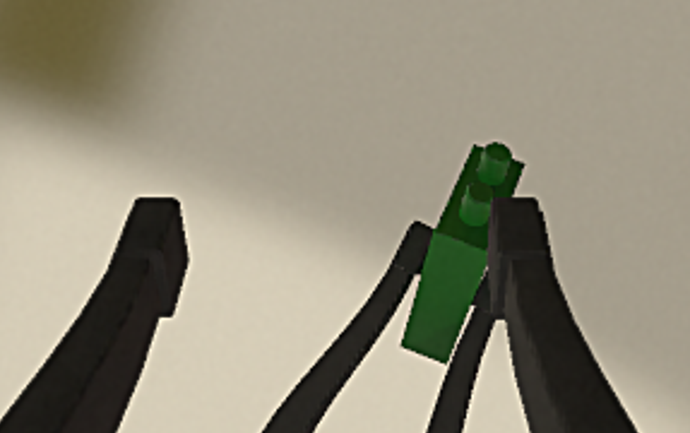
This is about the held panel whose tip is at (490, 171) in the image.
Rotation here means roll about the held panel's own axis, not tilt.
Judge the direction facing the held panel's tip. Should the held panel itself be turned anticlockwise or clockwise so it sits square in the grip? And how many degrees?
Clockwise, 7°
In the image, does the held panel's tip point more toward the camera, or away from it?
Toward
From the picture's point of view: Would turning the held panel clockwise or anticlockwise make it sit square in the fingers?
Clockwise
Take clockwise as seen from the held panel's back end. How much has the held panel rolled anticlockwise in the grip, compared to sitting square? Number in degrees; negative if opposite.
-7
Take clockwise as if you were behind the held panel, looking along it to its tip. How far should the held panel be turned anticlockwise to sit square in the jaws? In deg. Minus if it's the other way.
7
